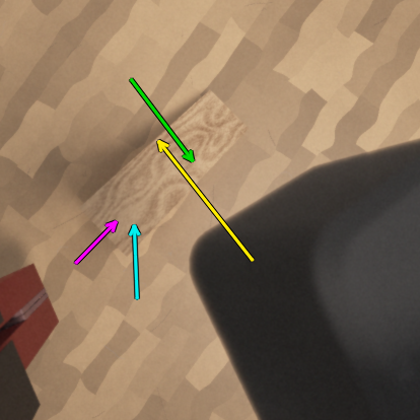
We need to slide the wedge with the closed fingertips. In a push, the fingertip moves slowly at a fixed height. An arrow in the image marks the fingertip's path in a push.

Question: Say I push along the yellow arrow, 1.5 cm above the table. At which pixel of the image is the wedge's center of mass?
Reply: [153, 182]

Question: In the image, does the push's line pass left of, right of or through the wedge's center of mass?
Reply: Right of it

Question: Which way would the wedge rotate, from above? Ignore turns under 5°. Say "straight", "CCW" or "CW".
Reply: CCW
